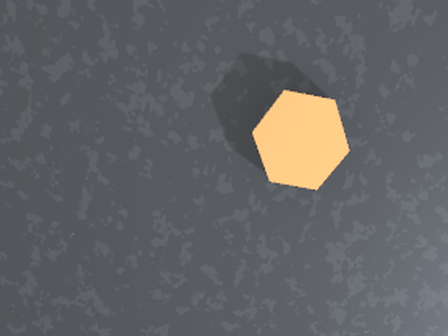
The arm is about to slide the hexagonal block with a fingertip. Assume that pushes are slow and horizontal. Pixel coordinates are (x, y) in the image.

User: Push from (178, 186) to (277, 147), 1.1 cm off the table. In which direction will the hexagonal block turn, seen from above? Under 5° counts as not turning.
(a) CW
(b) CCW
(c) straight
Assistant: c
